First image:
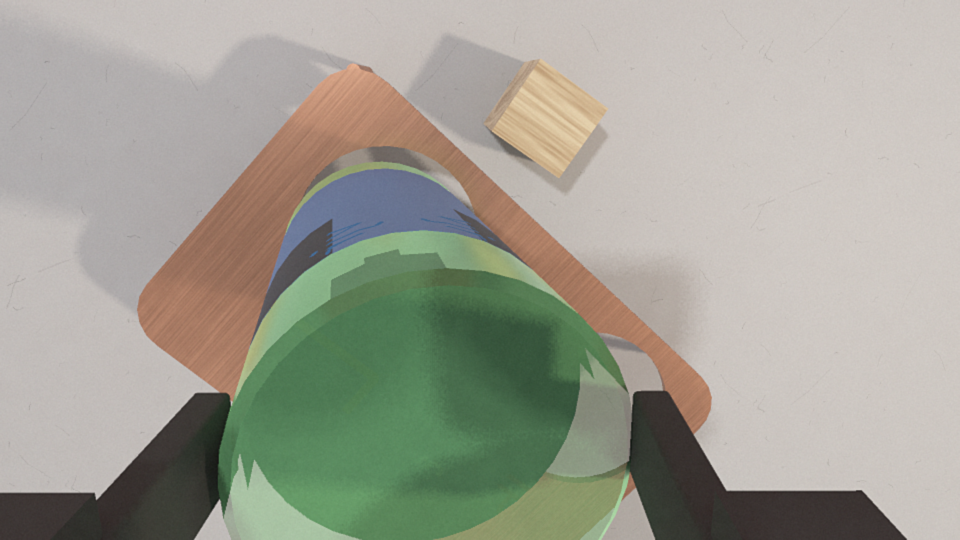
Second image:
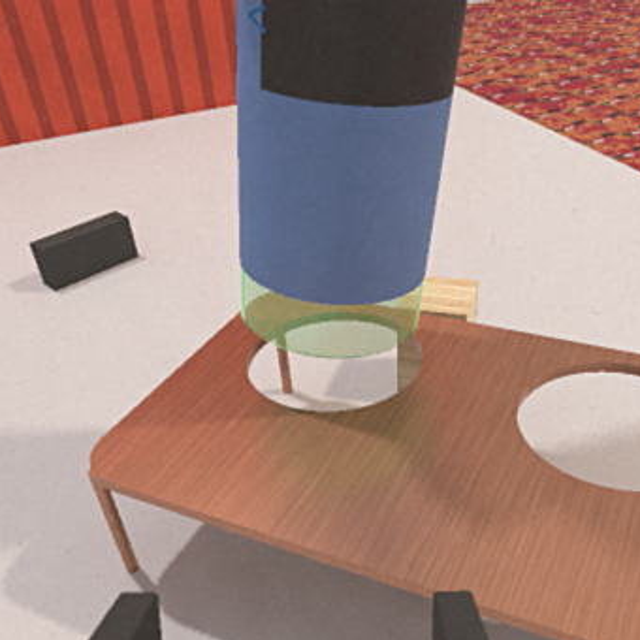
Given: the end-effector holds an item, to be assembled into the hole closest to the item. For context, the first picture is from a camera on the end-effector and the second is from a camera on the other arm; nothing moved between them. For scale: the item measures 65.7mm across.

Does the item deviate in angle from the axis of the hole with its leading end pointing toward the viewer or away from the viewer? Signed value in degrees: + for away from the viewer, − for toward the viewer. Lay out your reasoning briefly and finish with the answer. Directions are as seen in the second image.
If it were straight, the item would be seen about 60° from end-on
It's seen about 62° from end-on
Its back end leans 62 - 60 = 2° away from the viewer, so its leading end points toward the viewer
So: -2
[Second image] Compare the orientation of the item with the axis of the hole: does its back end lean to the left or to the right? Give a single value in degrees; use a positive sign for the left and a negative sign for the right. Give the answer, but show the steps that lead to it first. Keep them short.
Leading end at [329, 315]
50 mm back along its center line: [339, 178]
If it were straight, that would be at [318, 180]
The difference has a component of 21.1 px to the right
At about 3.05 px/mm, that's 21.1 / 3.05 = 6.9 mm
Its back end leans asin(6.9 / 50) = 8° that way, so its leading end points to the left
So: -8
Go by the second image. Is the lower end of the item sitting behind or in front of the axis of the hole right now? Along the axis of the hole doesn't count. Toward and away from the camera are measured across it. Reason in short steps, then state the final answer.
The second image: leading end at [329, 315], hole at [334, 357]
The first image: leading end at [380, 255], hole at [387, 238]
Let g be the gap along the axis, d the offset away from the second image's camera, and s the offset to the right in the second image
s ≈ -0.5 mm
In the second image it looks 15.5 mm out along the axis: 0.83 g + 0.55 d = 15.5
In the first image it looks 6.3 mm out along the axis: 0.24 g - 0.97 d - 0.08 s = 6.3
Solving: g = 19.7 mm, d = -1.6 mm
So: In front
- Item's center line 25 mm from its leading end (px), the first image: [386, 274]
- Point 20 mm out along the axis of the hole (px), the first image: [383, 251]
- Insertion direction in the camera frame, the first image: [-0.07, -0.27, 0.96]
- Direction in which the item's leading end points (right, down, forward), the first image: [-0.21, -0.26, 0.94]
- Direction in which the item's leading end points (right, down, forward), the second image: [-0.08, 0.78, 0.63]
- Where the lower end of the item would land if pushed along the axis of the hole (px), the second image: [333, 359]
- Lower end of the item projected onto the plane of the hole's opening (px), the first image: [384, 242]
